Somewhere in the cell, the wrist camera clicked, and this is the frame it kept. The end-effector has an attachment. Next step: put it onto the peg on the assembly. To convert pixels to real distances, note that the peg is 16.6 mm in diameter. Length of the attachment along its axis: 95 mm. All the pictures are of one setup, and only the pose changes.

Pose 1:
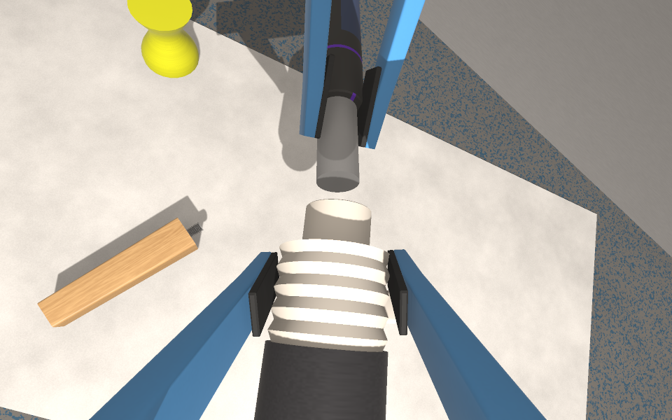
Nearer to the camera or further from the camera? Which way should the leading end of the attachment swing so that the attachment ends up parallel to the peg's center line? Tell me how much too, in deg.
6° further

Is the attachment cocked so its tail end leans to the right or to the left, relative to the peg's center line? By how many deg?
5° left

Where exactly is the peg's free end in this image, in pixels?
(337, 182)

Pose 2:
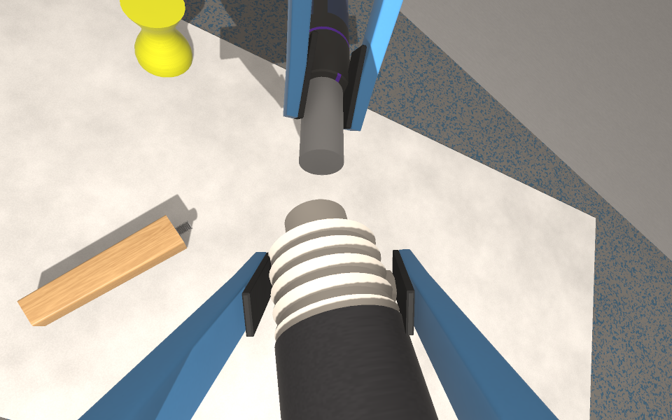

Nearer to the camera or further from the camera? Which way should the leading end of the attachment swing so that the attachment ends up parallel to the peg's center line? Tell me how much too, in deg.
15° nearer

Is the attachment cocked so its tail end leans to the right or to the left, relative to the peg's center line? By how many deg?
11° right

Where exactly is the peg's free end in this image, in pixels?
(321, 163)

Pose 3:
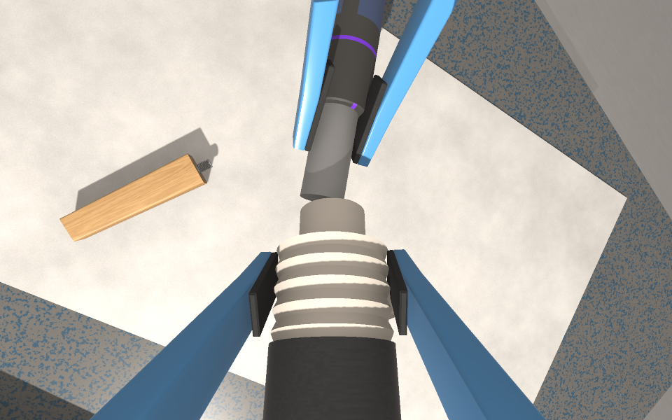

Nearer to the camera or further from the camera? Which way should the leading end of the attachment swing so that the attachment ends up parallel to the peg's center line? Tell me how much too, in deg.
19° nearer

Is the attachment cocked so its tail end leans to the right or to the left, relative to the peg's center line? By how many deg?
8° right

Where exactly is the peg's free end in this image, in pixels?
(321, 199)

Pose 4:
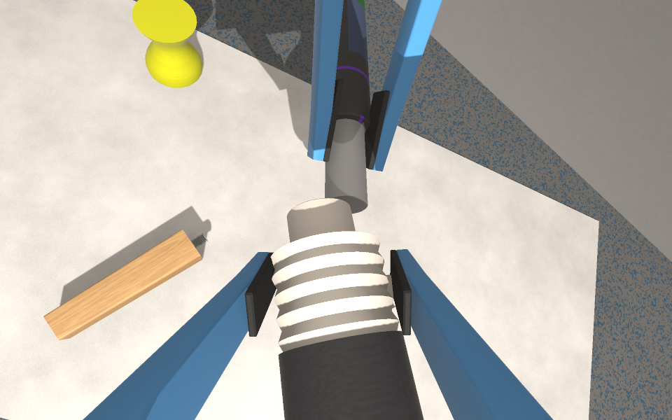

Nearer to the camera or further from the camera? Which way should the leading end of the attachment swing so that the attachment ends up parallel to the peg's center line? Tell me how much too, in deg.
1° nearer

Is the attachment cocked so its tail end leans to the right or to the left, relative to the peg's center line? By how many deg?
10° right

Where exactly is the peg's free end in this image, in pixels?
(346, 205)

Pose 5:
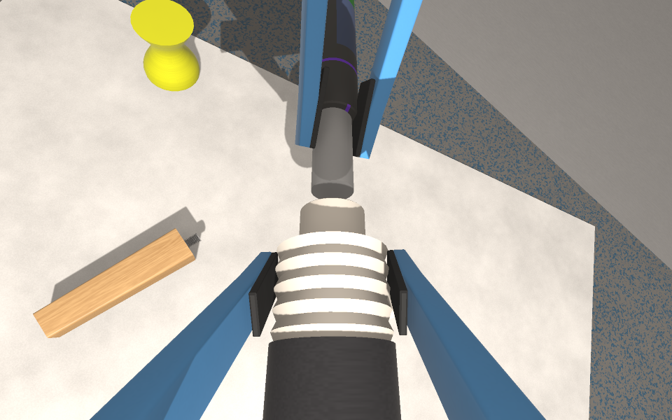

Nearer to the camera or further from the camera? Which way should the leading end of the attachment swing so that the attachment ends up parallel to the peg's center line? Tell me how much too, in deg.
0°

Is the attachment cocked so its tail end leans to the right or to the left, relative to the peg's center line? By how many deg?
0°

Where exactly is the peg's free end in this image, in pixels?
(332, 191)

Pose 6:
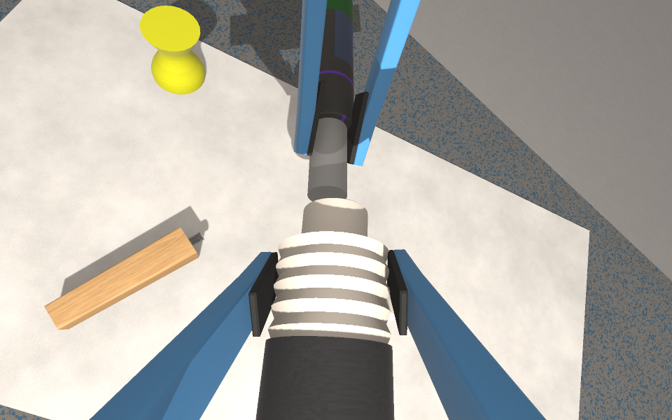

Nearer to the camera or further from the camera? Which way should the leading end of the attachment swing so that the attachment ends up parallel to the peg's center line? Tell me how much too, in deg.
0°

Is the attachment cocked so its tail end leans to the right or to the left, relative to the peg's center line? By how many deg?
2° left

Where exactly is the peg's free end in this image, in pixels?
(327, 195)

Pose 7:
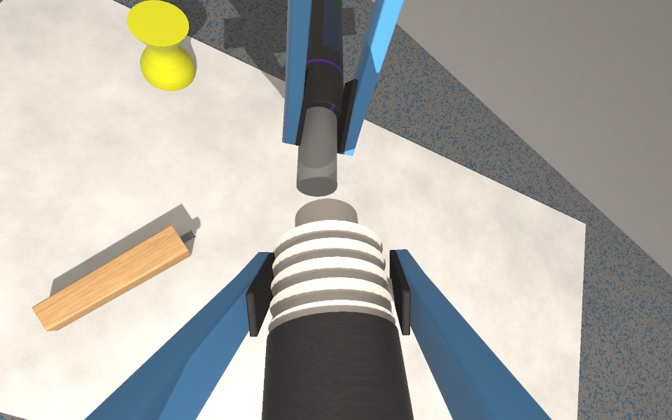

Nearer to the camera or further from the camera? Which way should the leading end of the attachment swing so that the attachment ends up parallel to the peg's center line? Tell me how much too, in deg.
13° nearer

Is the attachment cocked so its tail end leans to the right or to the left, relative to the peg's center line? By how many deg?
3° right

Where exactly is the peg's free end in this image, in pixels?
(316, 186)

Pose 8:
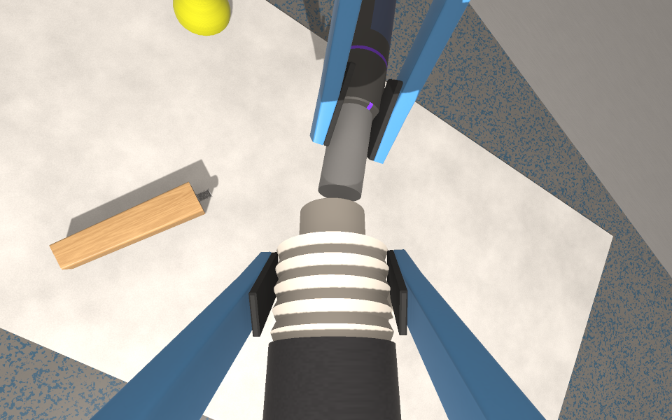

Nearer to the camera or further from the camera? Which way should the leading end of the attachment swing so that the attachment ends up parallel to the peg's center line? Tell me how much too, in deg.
8° nearer

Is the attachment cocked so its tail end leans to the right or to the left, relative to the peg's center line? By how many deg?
9° right

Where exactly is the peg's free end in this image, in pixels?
(339, 193)
